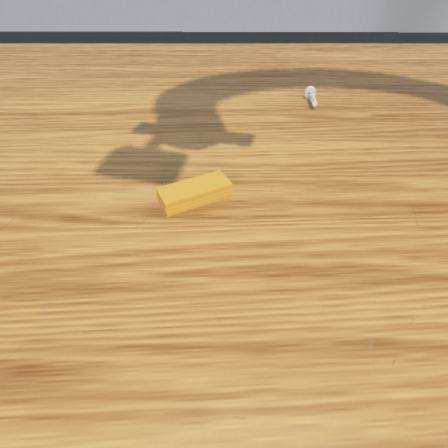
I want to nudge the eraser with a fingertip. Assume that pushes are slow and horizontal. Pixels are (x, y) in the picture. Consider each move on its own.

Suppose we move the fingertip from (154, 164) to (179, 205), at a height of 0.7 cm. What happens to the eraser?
It slides, and turns counterclockwise by about 45° (seen from above).

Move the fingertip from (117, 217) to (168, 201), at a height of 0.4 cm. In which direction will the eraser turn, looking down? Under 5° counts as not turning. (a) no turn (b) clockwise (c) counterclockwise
a

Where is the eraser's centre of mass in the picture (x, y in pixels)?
(195, 192)

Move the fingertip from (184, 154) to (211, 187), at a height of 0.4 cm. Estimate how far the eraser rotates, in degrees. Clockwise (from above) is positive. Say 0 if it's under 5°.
31

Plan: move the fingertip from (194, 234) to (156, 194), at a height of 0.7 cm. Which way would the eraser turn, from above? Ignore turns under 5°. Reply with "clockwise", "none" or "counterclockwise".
clockwise

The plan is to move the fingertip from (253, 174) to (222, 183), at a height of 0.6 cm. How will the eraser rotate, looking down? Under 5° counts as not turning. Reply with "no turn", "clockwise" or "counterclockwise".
no turn

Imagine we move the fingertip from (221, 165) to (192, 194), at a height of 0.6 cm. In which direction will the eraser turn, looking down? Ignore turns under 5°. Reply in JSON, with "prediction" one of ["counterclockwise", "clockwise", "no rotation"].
{"prediction": "clockwise"}

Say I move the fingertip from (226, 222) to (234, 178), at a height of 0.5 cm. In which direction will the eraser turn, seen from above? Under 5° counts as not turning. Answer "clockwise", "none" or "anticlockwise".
anticlockwise

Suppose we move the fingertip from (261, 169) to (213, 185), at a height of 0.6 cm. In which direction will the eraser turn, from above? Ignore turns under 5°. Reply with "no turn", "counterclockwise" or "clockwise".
no turn

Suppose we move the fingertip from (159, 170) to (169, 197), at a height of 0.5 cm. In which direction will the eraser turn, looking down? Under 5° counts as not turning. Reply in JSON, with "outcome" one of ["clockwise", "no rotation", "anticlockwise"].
{"outcome": "anticlockwise"}

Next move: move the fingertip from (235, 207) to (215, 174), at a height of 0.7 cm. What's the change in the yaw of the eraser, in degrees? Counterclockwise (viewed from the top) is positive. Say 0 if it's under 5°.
46

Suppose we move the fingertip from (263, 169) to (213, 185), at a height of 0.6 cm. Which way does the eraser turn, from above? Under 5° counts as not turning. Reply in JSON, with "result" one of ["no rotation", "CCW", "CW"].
{"result": "no rotation"}
